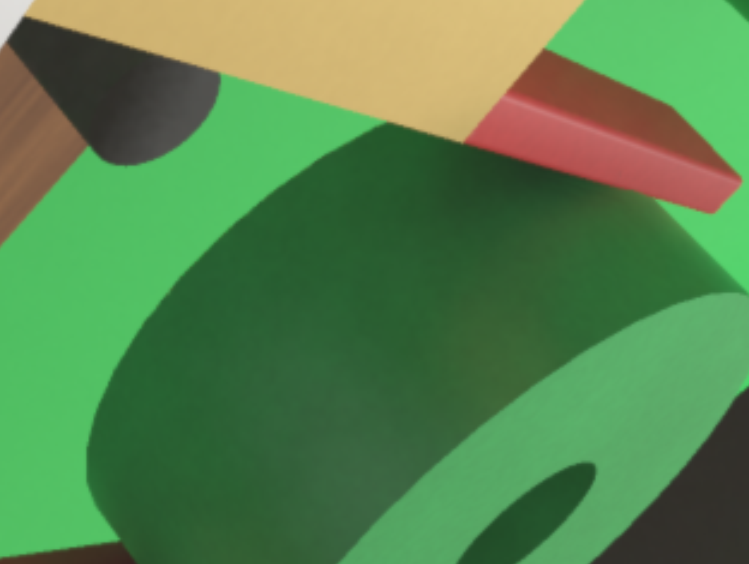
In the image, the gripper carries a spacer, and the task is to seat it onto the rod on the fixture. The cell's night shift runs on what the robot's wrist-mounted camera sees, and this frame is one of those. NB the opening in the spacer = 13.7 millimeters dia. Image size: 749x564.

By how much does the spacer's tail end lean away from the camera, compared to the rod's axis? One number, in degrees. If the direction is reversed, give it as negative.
-1

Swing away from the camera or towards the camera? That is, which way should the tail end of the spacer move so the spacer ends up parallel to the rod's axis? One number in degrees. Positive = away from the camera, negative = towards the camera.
1

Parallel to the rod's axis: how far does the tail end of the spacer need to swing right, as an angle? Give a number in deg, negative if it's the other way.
-1

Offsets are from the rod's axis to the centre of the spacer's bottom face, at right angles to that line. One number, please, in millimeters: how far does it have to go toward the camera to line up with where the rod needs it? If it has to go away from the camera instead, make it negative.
+1 mm

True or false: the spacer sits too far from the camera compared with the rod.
True

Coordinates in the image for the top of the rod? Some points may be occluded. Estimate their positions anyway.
(156, 109)

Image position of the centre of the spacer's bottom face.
(351, 328)

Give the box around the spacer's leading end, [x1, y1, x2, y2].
[85, 88, 582, 532]

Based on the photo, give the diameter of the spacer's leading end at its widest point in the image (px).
612 px

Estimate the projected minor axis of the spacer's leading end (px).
266 px

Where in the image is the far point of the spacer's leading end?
(420, 411)

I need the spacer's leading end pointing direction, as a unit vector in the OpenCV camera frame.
[-0.63, -0.70, 0.35]

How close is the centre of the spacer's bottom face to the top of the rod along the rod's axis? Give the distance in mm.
26 mm

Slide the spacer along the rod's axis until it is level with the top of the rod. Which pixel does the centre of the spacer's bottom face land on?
(166, 106)

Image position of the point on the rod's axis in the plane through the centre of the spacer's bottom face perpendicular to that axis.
(342, 332)

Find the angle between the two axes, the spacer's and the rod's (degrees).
1°
